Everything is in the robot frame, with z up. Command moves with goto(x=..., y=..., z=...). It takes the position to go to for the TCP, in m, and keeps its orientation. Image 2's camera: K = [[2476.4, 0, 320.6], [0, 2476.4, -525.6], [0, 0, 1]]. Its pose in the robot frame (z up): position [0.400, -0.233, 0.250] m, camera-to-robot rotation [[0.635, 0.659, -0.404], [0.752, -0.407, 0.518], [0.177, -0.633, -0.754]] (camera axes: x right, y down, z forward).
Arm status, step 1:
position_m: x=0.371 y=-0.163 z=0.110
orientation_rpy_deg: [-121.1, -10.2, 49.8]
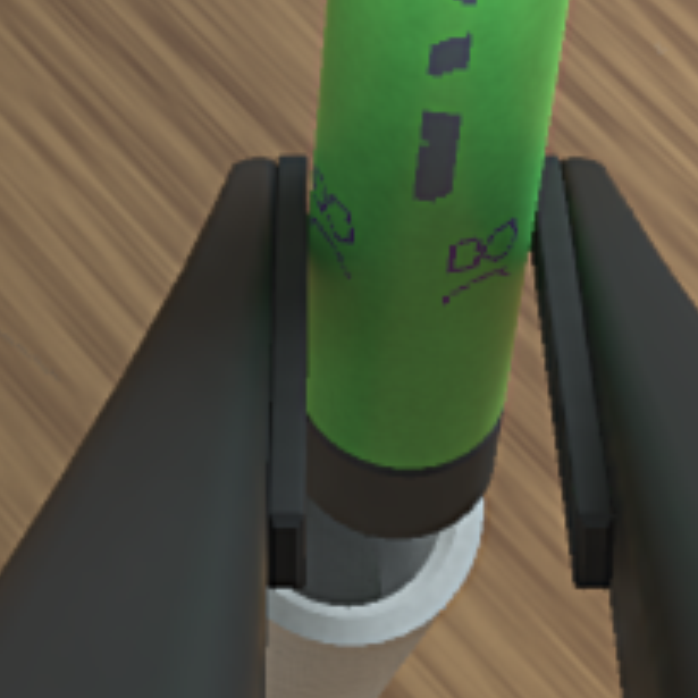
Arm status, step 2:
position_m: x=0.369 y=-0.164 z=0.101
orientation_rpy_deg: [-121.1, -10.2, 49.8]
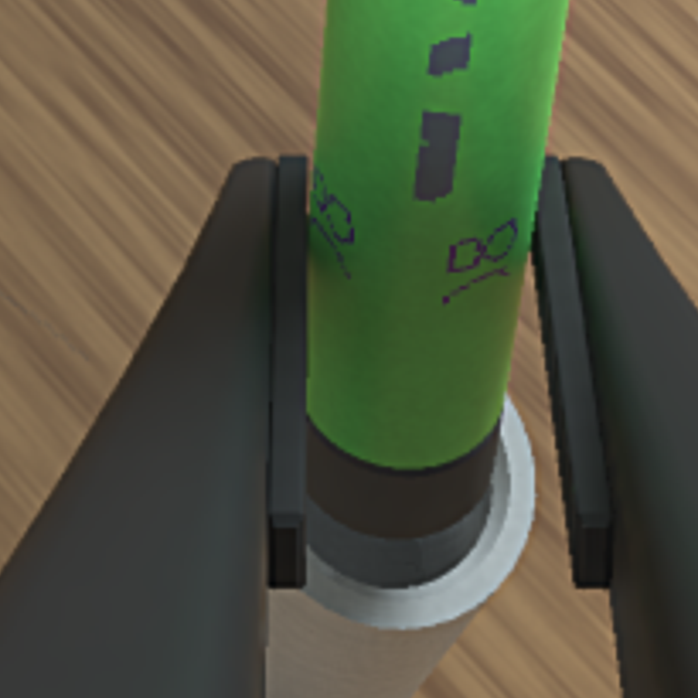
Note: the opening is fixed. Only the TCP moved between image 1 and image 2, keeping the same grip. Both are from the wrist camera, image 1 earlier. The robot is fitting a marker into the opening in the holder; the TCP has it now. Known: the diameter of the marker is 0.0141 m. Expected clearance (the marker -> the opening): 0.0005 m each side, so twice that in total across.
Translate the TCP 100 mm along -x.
goto(x=0.269, y=-0.164, z=0.101)

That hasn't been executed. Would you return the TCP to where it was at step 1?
goto(x=0.371, y=-0.163, z=0.110)
